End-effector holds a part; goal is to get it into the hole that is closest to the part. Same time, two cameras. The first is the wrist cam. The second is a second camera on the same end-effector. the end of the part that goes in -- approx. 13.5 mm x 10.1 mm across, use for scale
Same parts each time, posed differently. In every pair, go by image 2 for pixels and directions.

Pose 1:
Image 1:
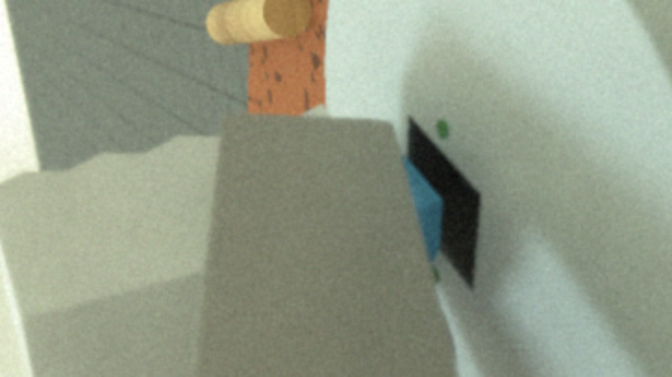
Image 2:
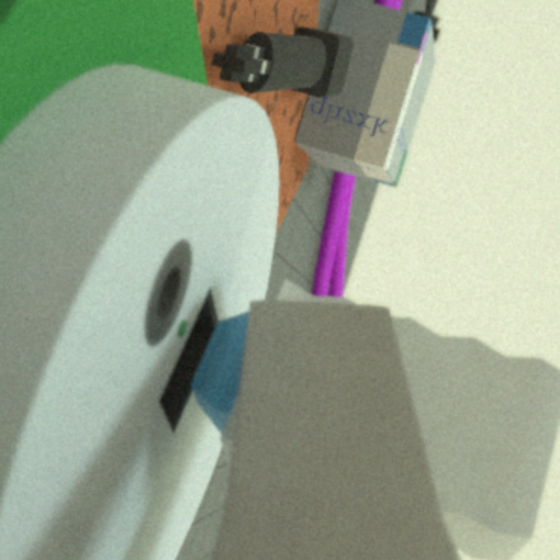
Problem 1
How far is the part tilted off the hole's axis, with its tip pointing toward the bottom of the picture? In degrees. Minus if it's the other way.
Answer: 0

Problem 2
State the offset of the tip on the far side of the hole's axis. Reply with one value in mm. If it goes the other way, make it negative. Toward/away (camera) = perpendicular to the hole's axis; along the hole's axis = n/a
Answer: 0.2

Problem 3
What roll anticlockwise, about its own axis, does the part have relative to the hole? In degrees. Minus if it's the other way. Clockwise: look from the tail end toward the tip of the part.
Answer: 0

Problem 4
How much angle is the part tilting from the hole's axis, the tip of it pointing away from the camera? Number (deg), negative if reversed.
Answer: 0

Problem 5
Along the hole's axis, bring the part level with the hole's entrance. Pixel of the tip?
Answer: (193, 358)

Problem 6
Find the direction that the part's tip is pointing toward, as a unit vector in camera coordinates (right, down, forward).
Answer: [-0.94, -0.30, 0.15]

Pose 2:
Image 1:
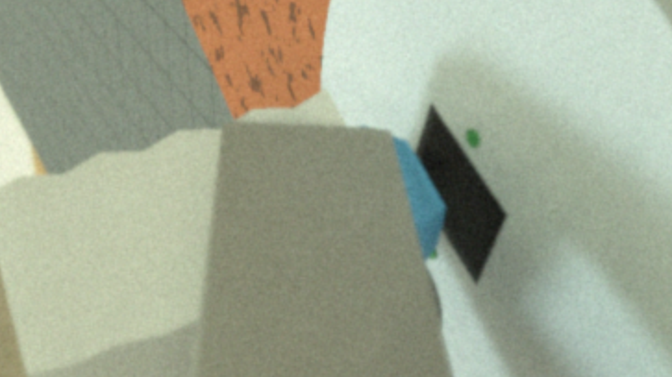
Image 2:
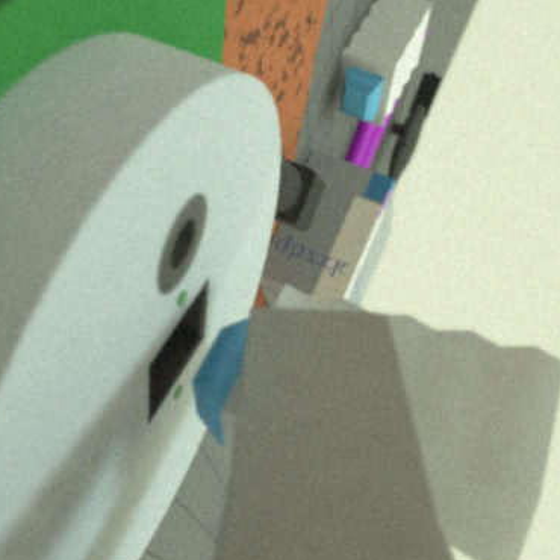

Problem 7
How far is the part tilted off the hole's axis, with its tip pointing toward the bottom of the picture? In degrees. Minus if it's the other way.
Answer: 7

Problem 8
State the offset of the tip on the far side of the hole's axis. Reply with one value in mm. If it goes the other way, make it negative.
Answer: 1.5

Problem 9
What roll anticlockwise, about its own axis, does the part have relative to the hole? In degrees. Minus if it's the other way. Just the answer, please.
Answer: 0

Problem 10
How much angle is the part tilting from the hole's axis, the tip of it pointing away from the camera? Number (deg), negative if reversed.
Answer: 5

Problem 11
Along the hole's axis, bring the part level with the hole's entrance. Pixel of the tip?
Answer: (178, 358)

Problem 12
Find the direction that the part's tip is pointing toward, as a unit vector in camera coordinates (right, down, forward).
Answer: [-0.95, -0.24, 0.21]

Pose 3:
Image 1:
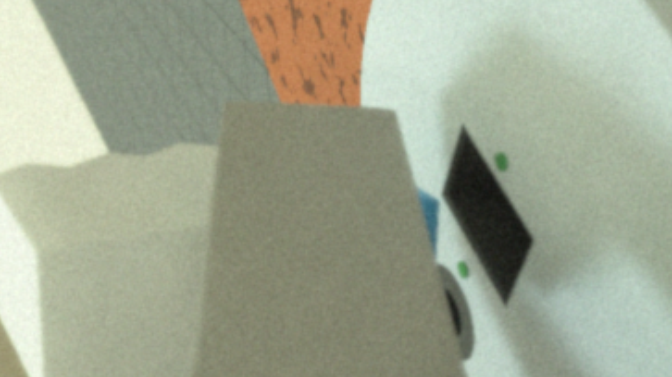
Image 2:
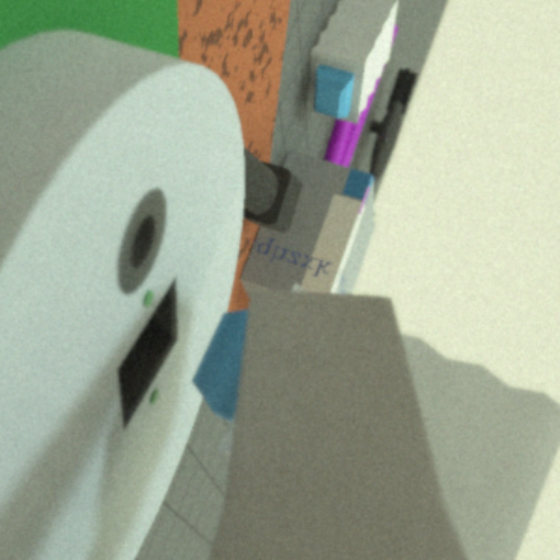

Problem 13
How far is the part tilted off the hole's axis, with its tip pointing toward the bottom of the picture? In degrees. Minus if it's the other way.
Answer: -6

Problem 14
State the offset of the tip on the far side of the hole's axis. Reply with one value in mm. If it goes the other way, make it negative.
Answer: 0.9

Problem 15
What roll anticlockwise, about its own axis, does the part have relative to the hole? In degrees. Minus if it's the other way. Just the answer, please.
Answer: 30

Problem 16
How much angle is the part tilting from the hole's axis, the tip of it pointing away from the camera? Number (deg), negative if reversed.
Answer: -7

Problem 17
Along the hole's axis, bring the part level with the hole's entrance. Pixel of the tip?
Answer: (159, 333)

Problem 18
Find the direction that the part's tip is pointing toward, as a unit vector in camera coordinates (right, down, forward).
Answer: [-0.91, -0.41, 0.03]
